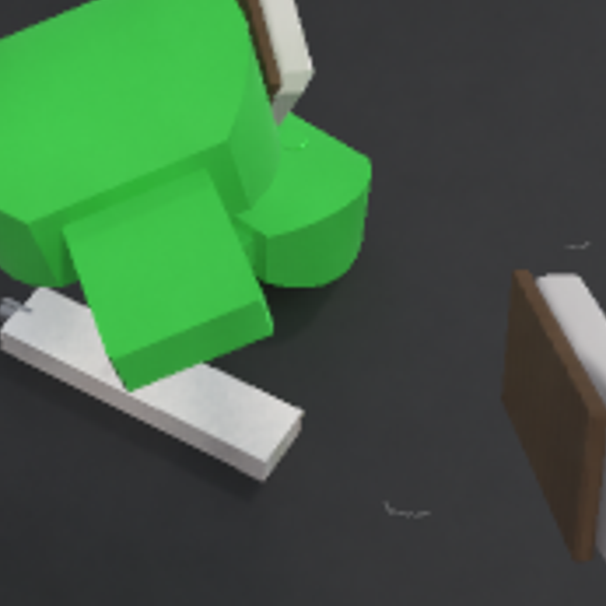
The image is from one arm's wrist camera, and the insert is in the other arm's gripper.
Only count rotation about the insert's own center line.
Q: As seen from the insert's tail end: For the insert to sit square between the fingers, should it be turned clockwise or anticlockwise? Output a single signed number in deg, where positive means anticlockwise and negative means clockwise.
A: 22.4
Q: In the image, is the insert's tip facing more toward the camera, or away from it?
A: Toward
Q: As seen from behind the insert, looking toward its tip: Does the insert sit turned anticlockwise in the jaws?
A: No
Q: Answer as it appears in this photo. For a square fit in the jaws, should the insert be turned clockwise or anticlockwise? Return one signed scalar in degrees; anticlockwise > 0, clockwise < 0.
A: -22.4
